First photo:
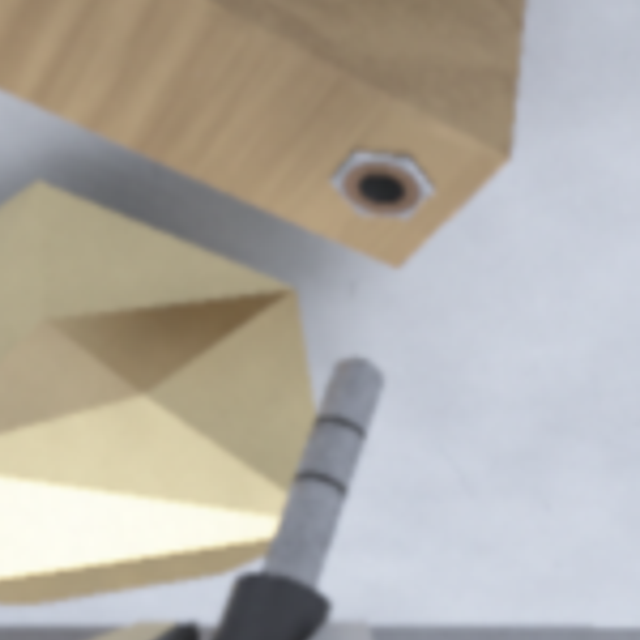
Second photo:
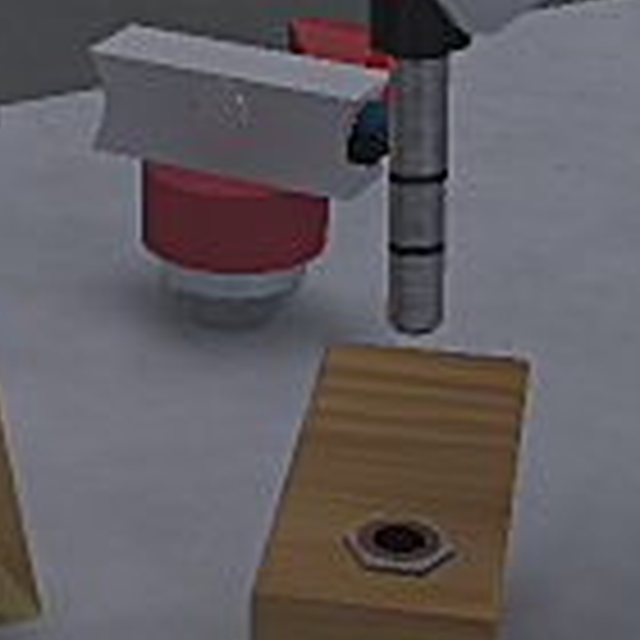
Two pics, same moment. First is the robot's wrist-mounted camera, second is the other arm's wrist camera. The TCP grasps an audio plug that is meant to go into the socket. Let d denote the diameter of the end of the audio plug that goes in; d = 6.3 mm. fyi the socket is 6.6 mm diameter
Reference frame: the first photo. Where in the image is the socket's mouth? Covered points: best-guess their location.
(381, 189)

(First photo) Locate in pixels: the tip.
(361, 367)

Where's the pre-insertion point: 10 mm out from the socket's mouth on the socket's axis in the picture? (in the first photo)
(371, 247)

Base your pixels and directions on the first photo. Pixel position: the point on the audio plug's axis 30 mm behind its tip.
(282, 595)

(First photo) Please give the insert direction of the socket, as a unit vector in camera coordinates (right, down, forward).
[0.03, -0.81, 0.58]

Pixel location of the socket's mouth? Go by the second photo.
(398, 539)

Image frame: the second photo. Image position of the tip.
(415, 329)

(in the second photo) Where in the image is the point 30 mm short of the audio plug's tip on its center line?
(419, 45)

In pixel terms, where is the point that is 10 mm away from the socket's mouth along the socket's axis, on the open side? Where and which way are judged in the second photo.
(405, 466)

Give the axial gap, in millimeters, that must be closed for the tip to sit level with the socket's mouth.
27.9 mm

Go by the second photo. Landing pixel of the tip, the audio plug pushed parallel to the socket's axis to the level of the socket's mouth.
(394, 545)

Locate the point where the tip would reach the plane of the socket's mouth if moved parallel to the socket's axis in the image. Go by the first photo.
(390, 195)

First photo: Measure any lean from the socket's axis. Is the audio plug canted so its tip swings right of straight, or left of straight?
Right

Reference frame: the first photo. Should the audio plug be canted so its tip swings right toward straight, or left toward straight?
Left

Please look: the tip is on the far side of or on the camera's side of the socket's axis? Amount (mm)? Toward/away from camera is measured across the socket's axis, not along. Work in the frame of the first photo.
Far side, 0.9 mm

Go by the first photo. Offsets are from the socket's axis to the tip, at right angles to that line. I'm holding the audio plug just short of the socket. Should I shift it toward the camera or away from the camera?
I should shift it toward the camera.

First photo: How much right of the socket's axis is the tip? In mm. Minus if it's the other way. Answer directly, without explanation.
1.2

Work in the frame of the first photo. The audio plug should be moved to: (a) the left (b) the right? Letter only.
a
